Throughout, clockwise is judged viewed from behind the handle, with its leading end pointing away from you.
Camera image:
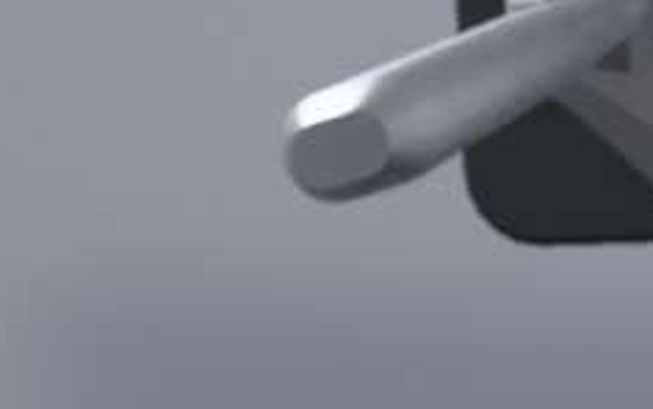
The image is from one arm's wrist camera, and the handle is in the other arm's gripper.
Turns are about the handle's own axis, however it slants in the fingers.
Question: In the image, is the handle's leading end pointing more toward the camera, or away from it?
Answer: toward
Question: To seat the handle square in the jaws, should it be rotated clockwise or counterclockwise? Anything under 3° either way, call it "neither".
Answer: counterclockwise
